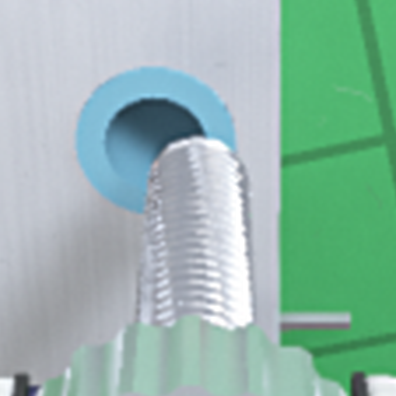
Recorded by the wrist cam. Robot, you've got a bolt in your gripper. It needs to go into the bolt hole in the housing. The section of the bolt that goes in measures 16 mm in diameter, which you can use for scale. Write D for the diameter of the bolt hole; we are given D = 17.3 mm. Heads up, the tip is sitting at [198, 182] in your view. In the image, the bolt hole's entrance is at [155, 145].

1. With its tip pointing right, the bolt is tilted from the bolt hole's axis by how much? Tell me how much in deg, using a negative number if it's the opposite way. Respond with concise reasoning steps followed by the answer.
Tip at [198, 182]
50 mm back along its center line: [193, 377]
If it were straight, that would be at [183, 367]
The difference has a component of 11.7 px right
At about 8.14 px/mm, that's 11.7 / 8.14 = 1.4 mm
Its tail end leans asin(1.4 / 50) = 2° that way, so its tip points left
=> -2
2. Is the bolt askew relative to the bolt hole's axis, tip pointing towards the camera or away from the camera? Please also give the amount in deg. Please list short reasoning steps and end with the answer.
If it were straight, the bolt would be seen about 27° from end-on
It's seen about 29° from end-on
Its tail end leans 29 - 27 = 2° away from the camera, so its tip points towards the camera
=> Towards, 2 degrees
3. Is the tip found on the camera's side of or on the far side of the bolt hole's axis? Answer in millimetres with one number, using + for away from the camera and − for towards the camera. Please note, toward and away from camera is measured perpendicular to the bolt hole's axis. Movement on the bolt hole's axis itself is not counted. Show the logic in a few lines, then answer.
Tip at [198, 182], bolt hole at [155, 145]
Gap along the axis ≈ 21.3 mm
Pushed straight in, it lands at [203, 124]
Its miss has a component of 26.3 px towards the camera
Scale that way ≈ 5.45 px/mm
Offset = 26.3 / 5.45 = 4.8 mm
=> -4.8
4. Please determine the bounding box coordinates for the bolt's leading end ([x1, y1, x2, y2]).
[151, 140, 245, 223]
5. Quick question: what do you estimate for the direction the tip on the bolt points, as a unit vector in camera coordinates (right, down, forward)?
[-0.01, -0.54, 0.84]
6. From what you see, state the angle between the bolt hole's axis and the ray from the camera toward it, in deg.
26 degrees
